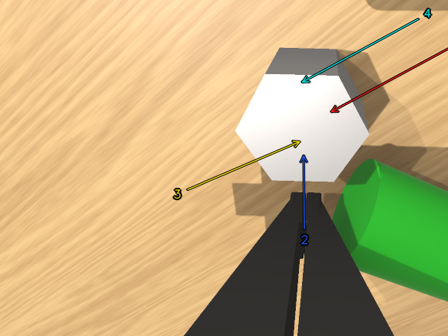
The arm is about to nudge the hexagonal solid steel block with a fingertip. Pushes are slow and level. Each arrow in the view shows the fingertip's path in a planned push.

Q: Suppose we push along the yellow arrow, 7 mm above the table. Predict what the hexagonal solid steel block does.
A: It slides, and turns counterclockwise by about 35° (seen from above).
